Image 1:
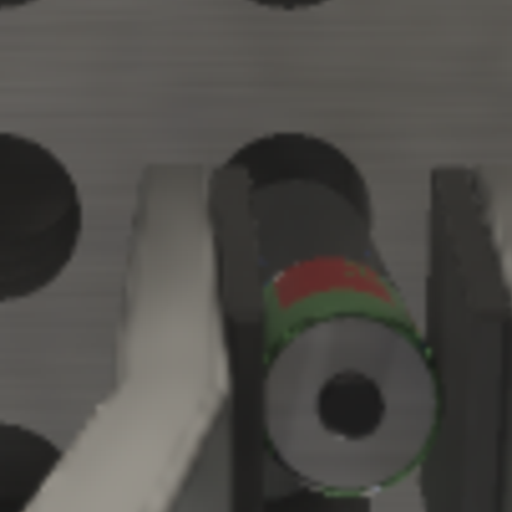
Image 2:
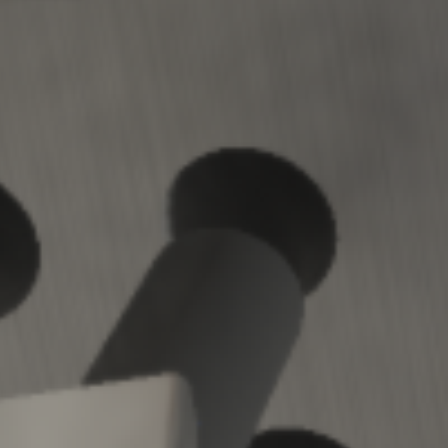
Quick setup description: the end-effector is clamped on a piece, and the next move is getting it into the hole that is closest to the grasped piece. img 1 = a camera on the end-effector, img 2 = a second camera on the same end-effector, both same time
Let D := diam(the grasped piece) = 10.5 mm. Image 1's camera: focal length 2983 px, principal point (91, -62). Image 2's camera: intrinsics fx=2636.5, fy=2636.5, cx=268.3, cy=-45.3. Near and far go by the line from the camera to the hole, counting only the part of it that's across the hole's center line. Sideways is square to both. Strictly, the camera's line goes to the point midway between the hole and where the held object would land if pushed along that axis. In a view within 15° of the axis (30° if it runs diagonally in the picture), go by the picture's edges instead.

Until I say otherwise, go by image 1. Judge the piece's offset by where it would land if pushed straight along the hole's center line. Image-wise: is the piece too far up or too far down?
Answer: Too far down
